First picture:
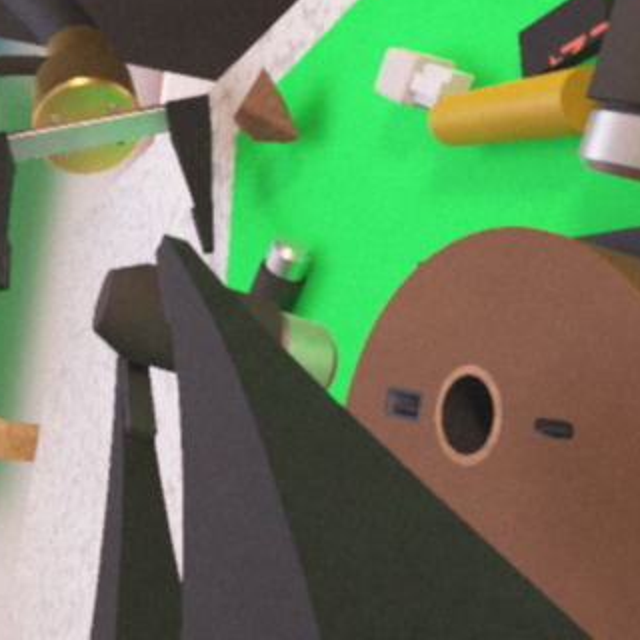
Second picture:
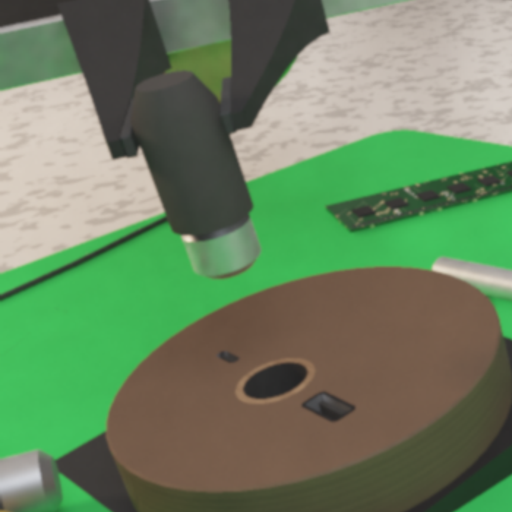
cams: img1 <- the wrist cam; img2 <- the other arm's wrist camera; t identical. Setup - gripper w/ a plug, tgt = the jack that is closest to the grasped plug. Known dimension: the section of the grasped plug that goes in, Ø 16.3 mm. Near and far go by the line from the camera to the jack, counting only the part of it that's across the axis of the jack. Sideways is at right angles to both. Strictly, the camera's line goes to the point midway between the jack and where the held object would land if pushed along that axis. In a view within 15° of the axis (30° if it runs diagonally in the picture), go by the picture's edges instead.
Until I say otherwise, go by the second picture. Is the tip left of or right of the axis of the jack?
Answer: Left
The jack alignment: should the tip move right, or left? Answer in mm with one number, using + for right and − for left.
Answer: +1.6
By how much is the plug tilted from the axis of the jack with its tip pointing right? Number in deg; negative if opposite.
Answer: +1
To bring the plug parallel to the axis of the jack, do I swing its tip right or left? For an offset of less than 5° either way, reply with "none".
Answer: none
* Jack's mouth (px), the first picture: [466, 413]
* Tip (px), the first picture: [323, 366]
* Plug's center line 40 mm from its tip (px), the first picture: [139, 311]
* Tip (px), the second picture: [230, 267]
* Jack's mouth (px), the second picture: [275, 380]
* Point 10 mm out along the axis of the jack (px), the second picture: [264, 347]
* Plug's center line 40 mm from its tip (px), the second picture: [176, 114]
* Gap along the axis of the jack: 33.3 mm
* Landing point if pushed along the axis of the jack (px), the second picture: [269, 382]
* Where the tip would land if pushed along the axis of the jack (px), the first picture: [470, 408]
